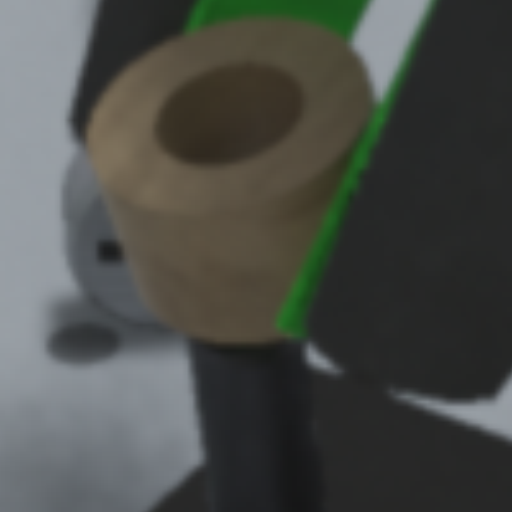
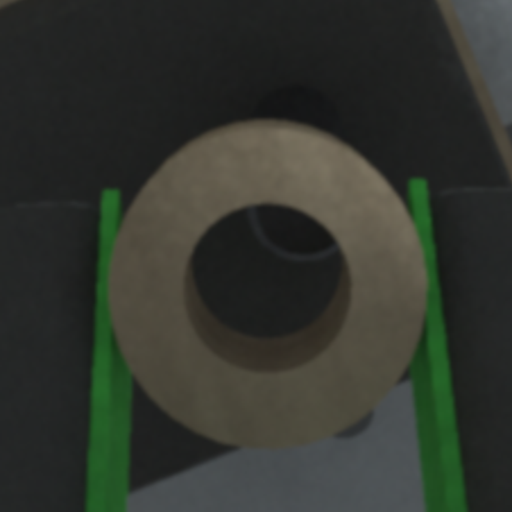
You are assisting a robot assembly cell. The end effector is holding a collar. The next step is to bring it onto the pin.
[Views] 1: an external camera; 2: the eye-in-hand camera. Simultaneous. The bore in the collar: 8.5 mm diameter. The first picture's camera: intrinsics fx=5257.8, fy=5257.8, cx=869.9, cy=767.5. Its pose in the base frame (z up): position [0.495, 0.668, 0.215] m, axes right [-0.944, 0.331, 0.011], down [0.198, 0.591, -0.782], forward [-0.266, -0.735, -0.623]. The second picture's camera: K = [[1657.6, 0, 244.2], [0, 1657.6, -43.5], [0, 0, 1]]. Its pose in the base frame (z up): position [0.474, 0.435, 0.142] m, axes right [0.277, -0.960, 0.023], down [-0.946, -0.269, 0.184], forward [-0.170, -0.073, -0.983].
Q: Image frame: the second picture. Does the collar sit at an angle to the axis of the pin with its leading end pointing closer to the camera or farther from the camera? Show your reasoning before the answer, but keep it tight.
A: Leading end at [266, 262]
10 mm back along its center line: [267, 287]
If it were straight, that would be at [268, 322]
The difference has a component of 33.6 px closer to the camera
At about 19.21 px/mm, that's 33.6 / 19.21 = 1.7 mm
Its rear end leans asin(1.7 / 10) = 10° that way, so its leading end points farther from the camera
Answer: farther
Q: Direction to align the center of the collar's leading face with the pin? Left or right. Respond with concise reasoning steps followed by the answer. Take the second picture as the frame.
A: Leading end at [266, 262], pin at [304, 208]
Gap along the axis ≈ 6.3 mm
Pushed straight on, it lands at [265, 231]
Its miss has a component of 40.0 px left
Scale that way ≈ 16.64 px/mm
Offset = 40.0 / 16.64 = 2.4 mm
Answer: right
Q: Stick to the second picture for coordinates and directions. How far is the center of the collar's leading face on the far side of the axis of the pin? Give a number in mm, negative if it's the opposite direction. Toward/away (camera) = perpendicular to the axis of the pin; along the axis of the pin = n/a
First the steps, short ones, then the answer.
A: The second picture: leading end at [266, 262], pin at [304, 208]
The first picture: leading end at [274, 247], pin at [244, 325]
Let g be the gap along the axis, d the offset away from the second picture's camera, and s the offset to the right in the second picture
s ≈ -2.4 mm
In the second picture it looks 2.8 mm out along the axis: 0.27 g + 0.96 d + 0.04 s = 2.8
In the first picture it looks 4.1 mm out along the axis: 0.8 g + 0.3 d + 0.52 s = 4.1
Solving: g = 6.2 mm, d = 1.3 mm
Answer: +1.3
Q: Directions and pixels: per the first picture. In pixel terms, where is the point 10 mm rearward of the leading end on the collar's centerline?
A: [229, 114]
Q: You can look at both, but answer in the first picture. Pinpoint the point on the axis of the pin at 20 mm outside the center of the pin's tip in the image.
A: [205, 33]
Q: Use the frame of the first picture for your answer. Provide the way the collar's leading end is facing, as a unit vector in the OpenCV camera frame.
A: [0.17, 0.66, 0.73]
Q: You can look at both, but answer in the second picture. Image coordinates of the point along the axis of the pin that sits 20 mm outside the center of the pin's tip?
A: [317, 320]
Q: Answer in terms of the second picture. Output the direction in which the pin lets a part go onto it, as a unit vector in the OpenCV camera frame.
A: [0.00, -0.12, 0.99]
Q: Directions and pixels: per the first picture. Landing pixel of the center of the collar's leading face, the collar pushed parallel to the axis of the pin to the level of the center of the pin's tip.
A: [285, 336]
